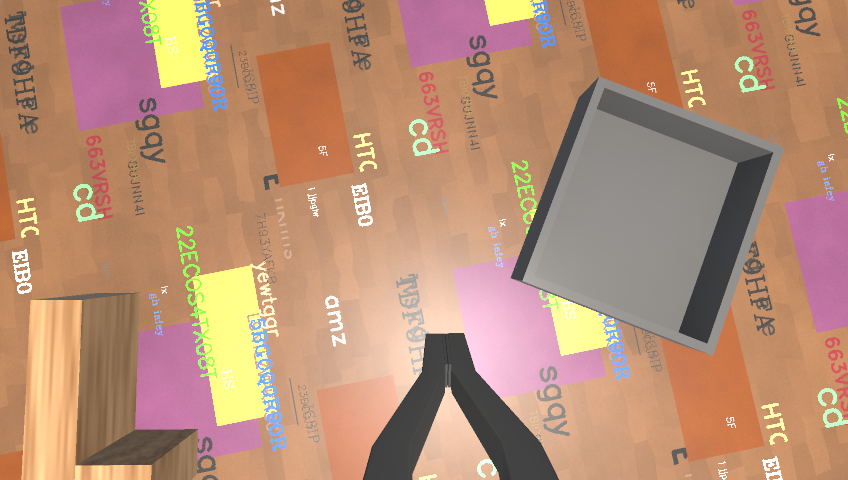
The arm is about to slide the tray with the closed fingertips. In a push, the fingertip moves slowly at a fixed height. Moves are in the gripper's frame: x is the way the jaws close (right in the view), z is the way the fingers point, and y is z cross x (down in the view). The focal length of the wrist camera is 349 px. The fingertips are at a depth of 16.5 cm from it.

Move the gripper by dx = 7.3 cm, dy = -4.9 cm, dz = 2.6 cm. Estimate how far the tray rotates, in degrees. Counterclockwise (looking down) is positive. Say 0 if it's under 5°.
-13
